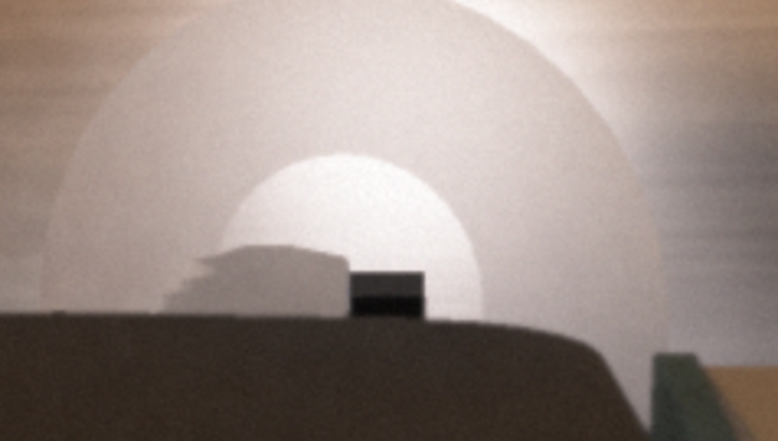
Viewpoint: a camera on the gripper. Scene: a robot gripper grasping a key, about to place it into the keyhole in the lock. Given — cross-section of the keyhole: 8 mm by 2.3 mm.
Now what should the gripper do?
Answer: Tilt the key's rear end 5° to the left and 7° toward the top of the picture, pivoting on its tip. Shift the key 2.9 mm to the right and 1.7 mm toward the bottom of the picture. Then push it straight in.
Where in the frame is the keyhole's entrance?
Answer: [344, 296]
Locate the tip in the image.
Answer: [269, 265]
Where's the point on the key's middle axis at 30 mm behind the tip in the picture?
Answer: [219, 424]
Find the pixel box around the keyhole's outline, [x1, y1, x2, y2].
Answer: [264, 271, 426, 321]
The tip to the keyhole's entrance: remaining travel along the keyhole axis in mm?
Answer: Can't tell exactly from nearly end-on: probably 4 to 15 mm. A side view would help.
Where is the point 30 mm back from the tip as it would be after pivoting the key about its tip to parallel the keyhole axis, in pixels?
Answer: [138, 308]
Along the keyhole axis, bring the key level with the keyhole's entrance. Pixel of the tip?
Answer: [285, 260]
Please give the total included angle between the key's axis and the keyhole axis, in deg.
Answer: 8°
